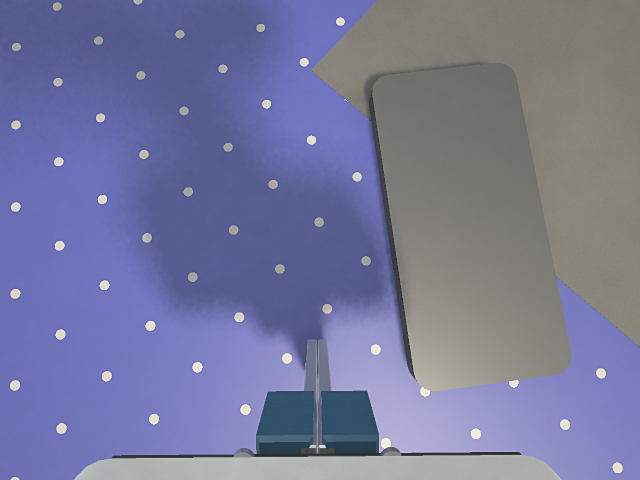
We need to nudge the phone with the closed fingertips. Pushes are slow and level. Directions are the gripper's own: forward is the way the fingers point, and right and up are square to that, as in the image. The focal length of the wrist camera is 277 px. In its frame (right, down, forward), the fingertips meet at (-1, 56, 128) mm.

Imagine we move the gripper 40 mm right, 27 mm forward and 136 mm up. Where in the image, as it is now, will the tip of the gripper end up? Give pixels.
(395, 78)

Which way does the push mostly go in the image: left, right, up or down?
up

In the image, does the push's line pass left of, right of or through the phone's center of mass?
Left of it

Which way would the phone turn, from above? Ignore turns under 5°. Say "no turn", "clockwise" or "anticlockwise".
clockwise
